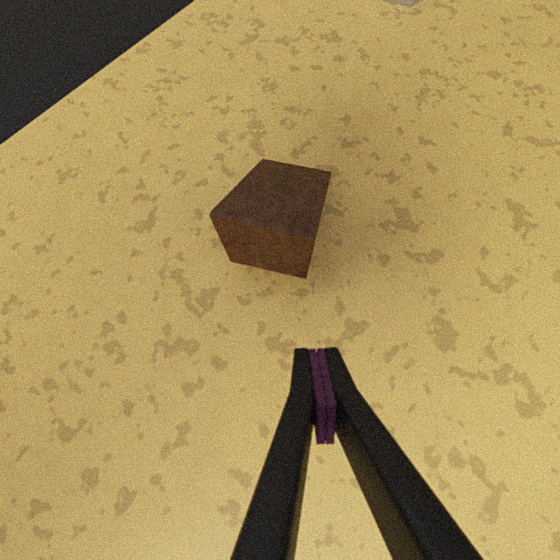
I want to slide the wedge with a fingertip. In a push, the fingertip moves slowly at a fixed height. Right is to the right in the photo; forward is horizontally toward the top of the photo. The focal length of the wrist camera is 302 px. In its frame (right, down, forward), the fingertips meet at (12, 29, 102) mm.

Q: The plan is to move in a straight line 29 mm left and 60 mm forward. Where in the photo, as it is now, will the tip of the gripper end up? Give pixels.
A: (238, 211)

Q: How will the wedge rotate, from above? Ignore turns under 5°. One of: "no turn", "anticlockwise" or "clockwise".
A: clockwise
